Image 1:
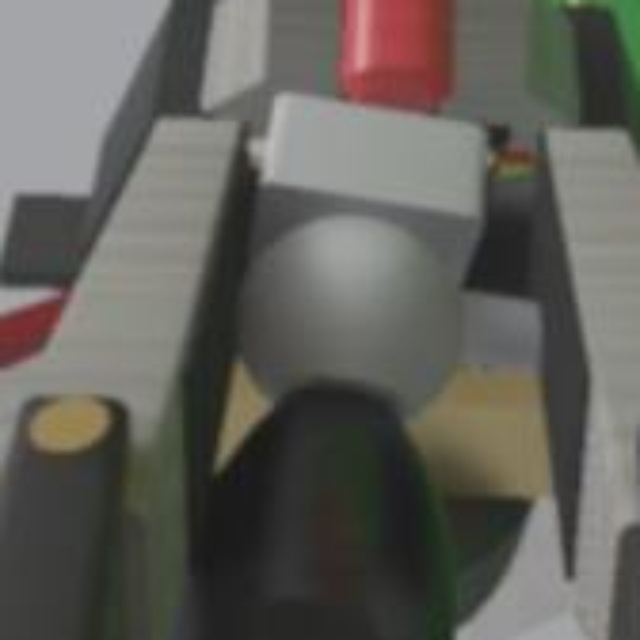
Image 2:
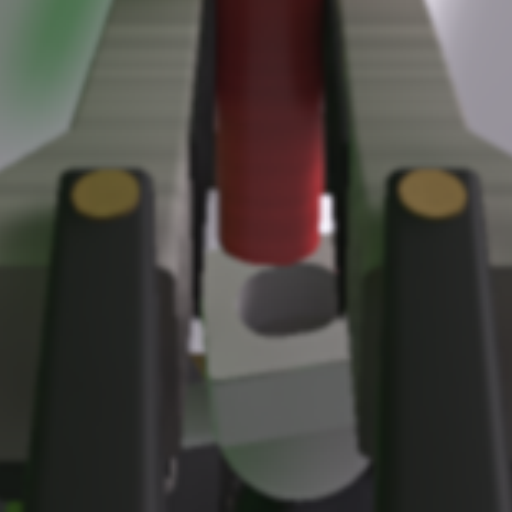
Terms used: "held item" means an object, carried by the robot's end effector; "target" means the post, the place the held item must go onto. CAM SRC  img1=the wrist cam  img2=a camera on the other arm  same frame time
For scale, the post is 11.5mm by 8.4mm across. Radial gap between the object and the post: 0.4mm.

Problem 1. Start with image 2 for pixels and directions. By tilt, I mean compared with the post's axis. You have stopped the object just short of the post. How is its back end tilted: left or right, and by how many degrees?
Right, 4°
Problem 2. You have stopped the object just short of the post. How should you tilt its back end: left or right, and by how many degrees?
Left, 4°
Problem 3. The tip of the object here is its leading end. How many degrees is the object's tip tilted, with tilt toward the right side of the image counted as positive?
-4°
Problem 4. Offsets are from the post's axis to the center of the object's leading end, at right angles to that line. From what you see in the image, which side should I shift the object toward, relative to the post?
The left
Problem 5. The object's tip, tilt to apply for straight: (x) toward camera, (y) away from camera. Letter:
y
